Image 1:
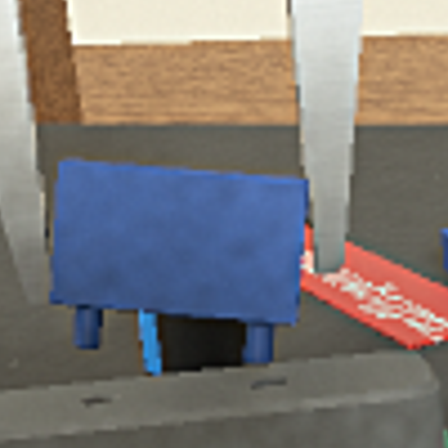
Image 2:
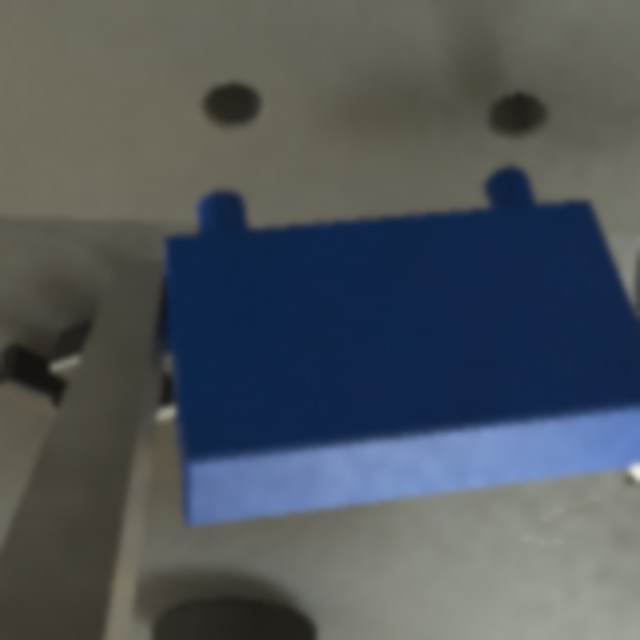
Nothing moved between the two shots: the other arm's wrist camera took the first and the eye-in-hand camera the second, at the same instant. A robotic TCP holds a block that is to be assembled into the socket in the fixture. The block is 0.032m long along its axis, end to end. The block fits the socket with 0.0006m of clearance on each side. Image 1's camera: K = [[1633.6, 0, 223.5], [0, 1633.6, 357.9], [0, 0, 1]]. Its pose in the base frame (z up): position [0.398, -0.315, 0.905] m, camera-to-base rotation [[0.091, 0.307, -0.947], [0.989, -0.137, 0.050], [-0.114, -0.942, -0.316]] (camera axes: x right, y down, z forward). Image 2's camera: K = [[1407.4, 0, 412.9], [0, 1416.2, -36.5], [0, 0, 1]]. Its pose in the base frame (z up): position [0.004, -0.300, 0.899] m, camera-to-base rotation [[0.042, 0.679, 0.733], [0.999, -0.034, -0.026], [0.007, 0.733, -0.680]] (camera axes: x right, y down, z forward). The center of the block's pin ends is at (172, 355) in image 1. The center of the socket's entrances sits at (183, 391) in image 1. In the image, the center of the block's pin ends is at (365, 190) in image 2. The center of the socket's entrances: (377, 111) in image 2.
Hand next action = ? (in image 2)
Tilt the block's rear end 11° to the left, pivoting on its leading end. Turn it 2° anticlockwise, as seen from its rear end. Shift the block 1.1 mm to the right and 4.2 mm toward the viewer. Then guide it straight in.
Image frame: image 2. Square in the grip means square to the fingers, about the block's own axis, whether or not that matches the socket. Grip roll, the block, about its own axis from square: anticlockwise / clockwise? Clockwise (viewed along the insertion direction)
Clockwise
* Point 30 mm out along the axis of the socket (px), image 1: (163, 223)
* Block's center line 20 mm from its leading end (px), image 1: (180, 241)
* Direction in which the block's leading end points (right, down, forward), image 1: [-0.08, 0.98, 0.17]
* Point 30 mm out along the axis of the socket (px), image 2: (376, 347)
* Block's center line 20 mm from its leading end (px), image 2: (404, 348)
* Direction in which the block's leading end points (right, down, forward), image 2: [-0.20, -0.61, 0.76]
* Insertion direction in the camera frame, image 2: [-0.02, -0.62, 0.78]
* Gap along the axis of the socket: 7.3 mm
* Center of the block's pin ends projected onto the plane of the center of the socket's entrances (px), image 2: (366, 139)
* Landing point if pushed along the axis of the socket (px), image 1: (176, 396)
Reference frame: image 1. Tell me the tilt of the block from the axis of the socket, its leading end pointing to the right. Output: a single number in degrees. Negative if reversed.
-11
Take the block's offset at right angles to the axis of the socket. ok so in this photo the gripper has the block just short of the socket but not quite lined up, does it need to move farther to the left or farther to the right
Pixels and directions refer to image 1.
farther to the right
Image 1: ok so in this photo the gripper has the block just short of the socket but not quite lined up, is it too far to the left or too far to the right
too far to the left
